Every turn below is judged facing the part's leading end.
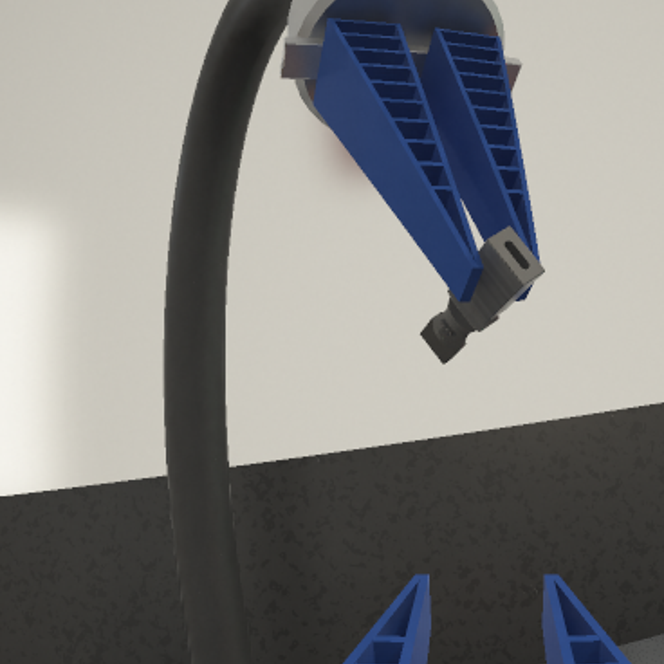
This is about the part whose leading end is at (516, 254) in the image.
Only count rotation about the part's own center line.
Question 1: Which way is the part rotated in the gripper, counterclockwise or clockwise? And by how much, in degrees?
counterclockwise, 30°
